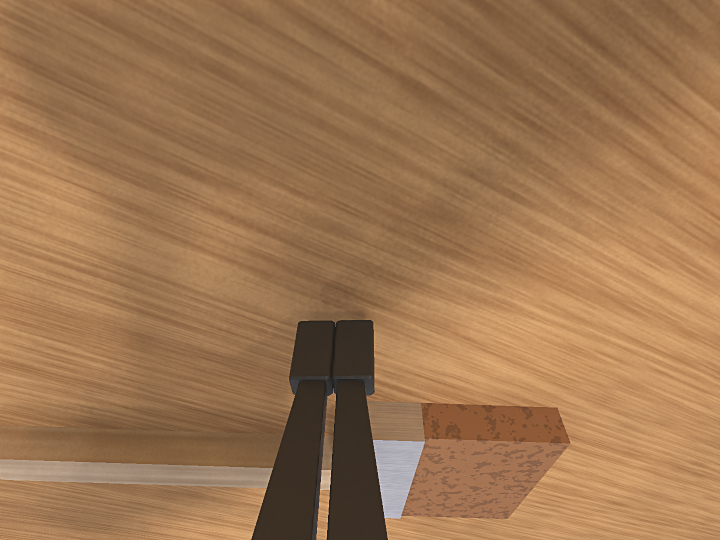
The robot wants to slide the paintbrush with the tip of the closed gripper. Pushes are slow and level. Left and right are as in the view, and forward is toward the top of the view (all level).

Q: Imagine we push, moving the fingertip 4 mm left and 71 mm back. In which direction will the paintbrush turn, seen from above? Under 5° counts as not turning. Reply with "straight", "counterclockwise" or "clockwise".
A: straight
